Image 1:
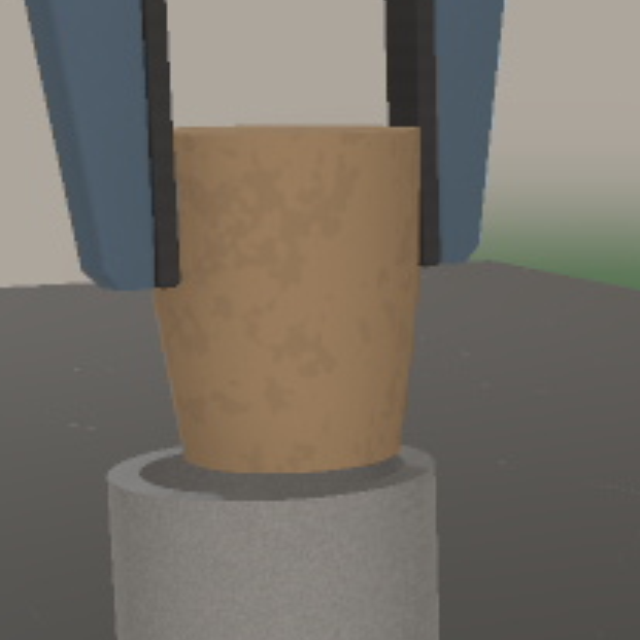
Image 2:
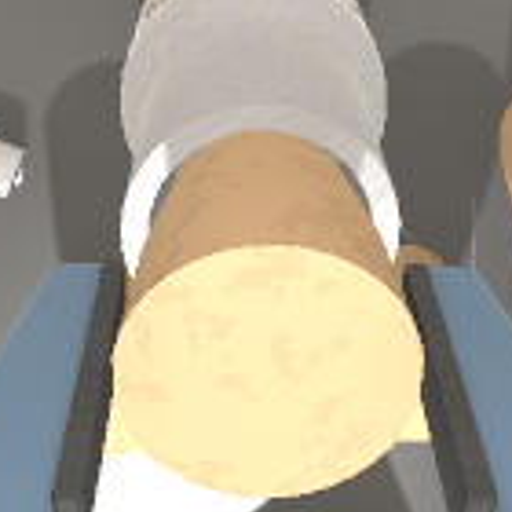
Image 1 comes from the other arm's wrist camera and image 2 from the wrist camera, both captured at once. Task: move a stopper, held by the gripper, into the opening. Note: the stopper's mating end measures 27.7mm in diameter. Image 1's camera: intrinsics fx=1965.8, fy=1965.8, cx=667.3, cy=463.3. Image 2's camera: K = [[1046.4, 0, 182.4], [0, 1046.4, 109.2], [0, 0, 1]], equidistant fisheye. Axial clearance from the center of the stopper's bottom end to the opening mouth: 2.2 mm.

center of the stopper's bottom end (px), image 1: [292, 452]
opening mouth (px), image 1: [273, 466]
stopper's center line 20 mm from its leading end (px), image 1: [285, 267]
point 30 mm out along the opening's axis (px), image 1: [261, 191]
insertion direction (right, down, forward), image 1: [0.00, 0.98, 0.20]
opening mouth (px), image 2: [260, 236]
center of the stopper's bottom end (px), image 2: [260, 216]
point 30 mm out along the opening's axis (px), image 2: [267, 375]
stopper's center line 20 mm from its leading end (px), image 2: [264, 302]
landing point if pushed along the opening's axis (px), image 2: [259, 208]
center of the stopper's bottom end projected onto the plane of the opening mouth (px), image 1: [293, 471]
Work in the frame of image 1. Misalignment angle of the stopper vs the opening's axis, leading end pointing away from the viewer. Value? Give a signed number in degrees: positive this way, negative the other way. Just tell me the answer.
0.0
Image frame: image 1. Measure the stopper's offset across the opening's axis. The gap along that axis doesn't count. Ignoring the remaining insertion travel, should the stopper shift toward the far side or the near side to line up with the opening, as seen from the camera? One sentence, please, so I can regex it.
It should shift toward the far side.
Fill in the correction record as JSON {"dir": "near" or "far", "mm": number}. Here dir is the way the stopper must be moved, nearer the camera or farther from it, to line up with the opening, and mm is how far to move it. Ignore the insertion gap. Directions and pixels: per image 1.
{"dir": "far", "mm": 3.2}
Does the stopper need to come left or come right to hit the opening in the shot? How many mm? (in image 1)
Left, 2.1 mm
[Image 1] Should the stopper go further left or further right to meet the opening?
left
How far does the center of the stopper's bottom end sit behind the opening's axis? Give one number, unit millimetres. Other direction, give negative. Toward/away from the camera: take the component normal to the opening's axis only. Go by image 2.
-3.9
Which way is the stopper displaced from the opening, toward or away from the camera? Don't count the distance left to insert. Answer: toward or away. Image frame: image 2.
toward
